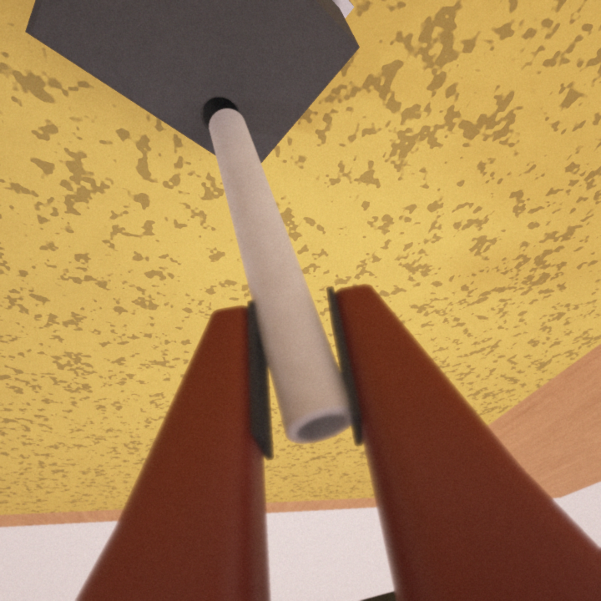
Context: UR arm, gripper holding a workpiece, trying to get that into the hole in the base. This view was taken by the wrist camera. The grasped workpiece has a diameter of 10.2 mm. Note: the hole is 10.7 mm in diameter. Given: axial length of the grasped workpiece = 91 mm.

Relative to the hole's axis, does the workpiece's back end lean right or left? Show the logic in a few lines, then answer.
Tip at [227, 127]
50 mm back along its center line: [263, 240]
If it were straight, that would be at [223, 249]
The difference has a component of 39.2 px right
At about 5.0 px/mm, that's 39.2 / 5.0 = 7.8 mm
Its back end leans asin(7.8 / 50) = 9° that way, so its tip points left
Answer: Right
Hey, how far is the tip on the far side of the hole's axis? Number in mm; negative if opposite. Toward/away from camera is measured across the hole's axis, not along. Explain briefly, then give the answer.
Tip at [227, 127], hole at [220, 116]
Gap along the axis ≈ 8.8 mm
Pushed straight in, it lands at [228, 112]
Its miss has a component of 5.1 px to the near side
Scale that way ≈ 3.34 px/mm
Offset = 5.1 / 3.34 = 1.5 mm
Answer: -1.5
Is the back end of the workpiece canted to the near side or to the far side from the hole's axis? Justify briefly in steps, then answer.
Tip at [227, 127]
50 mm back along its center line: [263, 240]
If it were straight, that would be at [223, 249]
The difference has a component of 9.3 px to the near side
At about 3.7 px/mm, that's 9.3 / 3.7 = 2.5 mm
Its back end leans asin(2.5 / 50) = 3° that way, so its tip points to the far side
Answer: Near side
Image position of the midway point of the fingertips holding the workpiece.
[294, 311]
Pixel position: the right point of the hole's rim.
[239, 118]
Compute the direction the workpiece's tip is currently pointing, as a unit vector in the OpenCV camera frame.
[-0.26, -0.73, 0.63]
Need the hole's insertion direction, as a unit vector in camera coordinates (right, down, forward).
[-0.10, -0.77, 0.64]
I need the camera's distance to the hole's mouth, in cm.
13.4 cm
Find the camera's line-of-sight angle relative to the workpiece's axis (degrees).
26°
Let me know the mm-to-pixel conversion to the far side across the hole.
3.3
